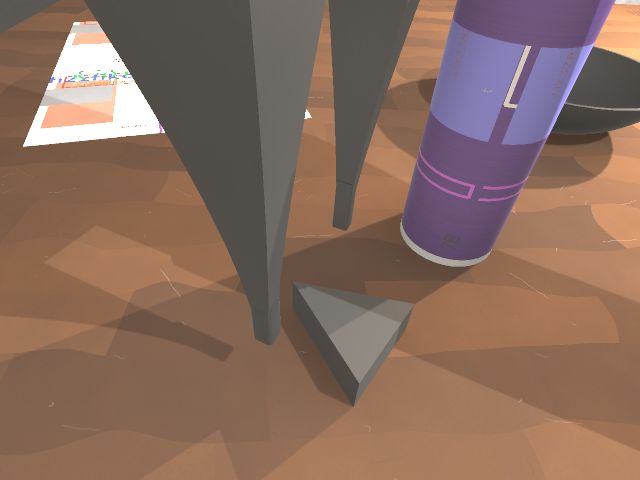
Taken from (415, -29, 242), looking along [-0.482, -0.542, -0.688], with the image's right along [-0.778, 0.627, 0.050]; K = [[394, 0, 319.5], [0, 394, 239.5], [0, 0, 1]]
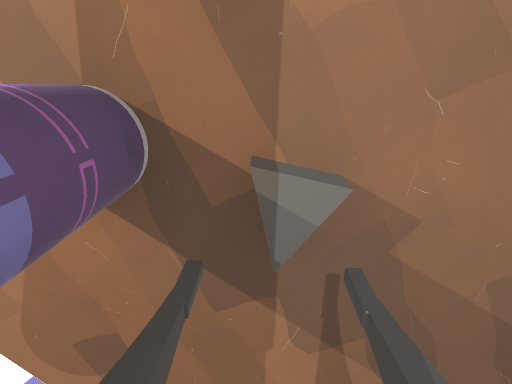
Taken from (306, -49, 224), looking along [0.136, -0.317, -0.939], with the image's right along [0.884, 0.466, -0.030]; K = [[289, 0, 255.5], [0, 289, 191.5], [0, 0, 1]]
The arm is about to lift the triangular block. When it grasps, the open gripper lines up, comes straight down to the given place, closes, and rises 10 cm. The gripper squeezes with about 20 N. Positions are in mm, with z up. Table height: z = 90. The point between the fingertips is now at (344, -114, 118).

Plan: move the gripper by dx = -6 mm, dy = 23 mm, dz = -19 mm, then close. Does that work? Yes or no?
Yes
